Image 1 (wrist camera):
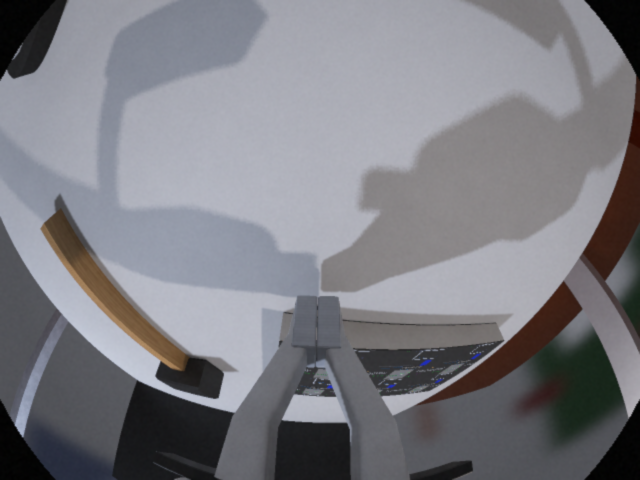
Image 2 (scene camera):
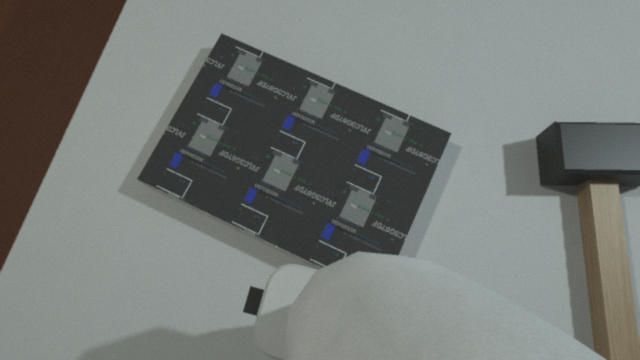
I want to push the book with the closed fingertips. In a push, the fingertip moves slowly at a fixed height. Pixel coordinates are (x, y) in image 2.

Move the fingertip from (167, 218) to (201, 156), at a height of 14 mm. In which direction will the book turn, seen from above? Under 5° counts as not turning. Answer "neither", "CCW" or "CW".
CW
